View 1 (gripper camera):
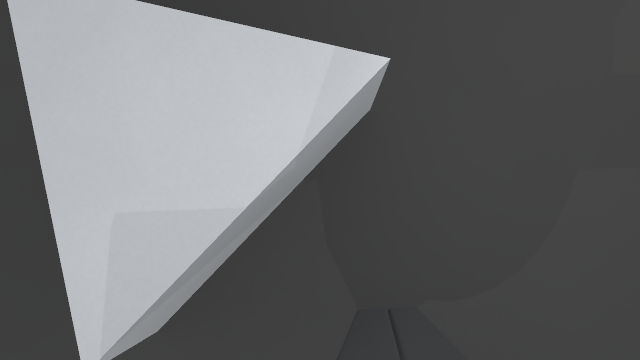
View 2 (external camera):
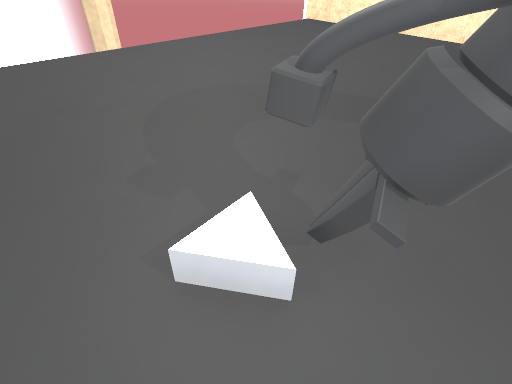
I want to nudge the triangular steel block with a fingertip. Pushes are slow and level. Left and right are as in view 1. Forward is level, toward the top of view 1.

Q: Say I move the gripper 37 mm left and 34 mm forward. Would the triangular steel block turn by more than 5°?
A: No.

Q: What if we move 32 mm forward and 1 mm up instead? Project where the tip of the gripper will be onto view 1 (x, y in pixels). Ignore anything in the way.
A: (384, 183)

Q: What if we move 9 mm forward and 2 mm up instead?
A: (386, 290)
